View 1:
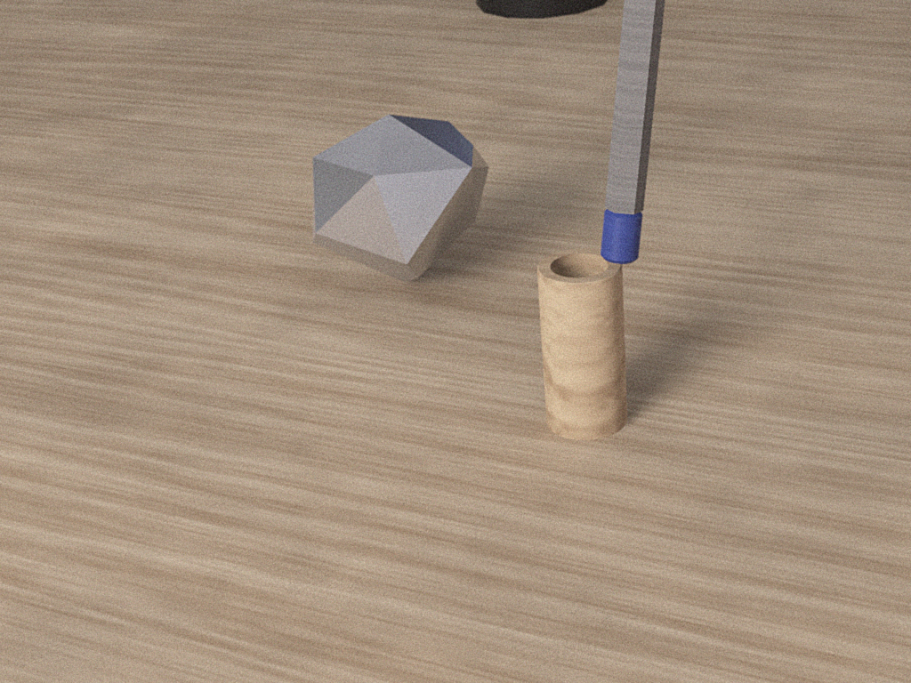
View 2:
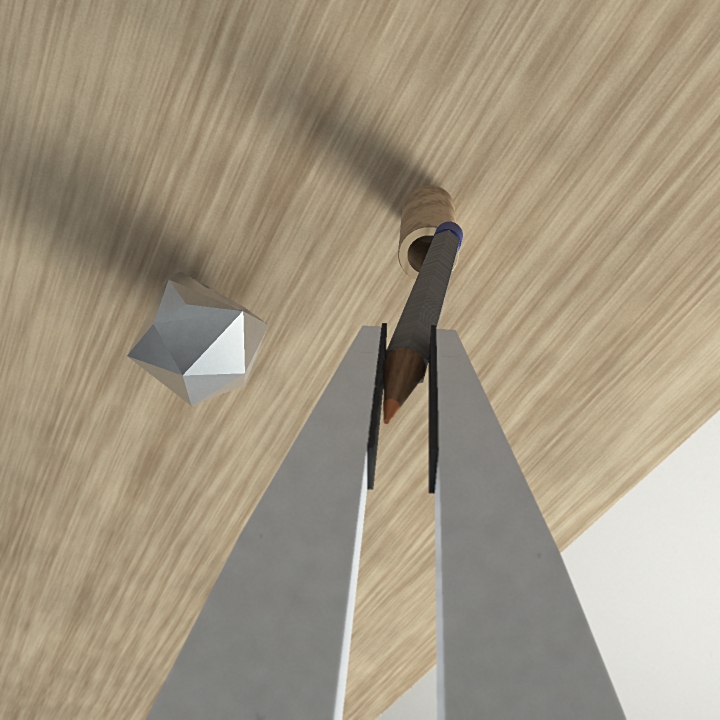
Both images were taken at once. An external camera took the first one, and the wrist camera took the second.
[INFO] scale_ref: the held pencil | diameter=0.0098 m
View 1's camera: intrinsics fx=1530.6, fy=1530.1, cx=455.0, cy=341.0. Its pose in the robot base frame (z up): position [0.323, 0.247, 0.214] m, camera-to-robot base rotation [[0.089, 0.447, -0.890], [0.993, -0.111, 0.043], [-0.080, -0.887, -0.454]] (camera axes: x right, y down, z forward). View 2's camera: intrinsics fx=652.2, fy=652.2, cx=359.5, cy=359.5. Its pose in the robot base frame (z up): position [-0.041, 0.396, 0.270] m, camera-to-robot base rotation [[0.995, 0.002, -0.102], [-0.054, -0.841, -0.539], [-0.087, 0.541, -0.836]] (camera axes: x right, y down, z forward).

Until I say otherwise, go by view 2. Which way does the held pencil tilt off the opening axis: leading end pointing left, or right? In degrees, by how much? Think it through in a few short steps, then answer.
Leading end at (449, 234)
50 mm back along its center line: (435, 276)
If it were straight, that would be at (453, 300)
The difference has a component of 18.0 px left
At about 3.52 px/mm, that's 18.0 / 3.52 = 5.1 mm
Its tail end leans asin(5.1 / 50) = 6° that way, so its leading end points right
=> right, 6 degrees
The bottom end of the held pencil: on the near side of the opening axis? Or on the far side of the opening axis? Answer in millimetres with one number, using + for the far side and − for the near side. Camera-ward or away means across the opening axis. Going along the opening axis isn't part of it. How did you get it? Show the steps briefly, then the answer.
View 2: leading end at (449, 234), opening at (428, 255)
View 1: leading end at (619, 259), opening at (579, 265)
Let g be the gap along the axis, d the offset away from view 2's camera, and s the offset to the right in view 2
s ≈ 7.6 mm
In view 2 it looks -7.0 mm out along the axis: 0.4 g + 0.91 d - 0.04 s = -7.0
In view 1 it looks 1.0 mm out along the axis: 0.91 g - 0.08 d - 0.41 s = 1.0
Solving: g = 3.7 mm, d = -9.0 mm
=> -9.0
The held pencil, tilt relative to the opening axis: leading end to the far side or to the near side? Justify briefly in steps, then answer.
Leading end at (449, 234)
50 mm back along its center line: (435, 276)
If it were straight, that would be at (453, 300)
The difference has a component of 23.8 px to the near side
At about 3.14 px/mm, that's 23.8 / 3.14 = 7.6 mm
Its tail end leans asin(7.6 / 50) = 9° that way, so its leading end points to the far side
=> far side
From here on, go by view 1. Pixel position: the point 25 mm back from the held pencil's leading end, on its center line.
(628, 164)
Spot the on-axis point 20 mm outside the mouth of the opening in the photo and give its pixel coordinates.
(576, 194)
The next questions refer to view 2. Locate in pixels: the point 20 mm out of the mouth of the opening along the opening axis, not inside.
(428, 279)
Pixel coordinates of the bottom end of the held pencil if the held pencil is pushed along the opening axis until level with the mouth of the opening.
(448, 230)
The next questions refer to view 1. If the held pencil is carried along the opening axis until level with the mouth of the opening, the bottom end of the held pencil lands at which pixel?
(619, 272)
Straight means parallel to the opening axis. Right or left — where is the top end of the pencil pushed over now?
It is pushed over to the right.
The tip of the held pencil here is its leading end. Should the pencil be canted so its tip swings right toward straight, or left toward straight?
Right
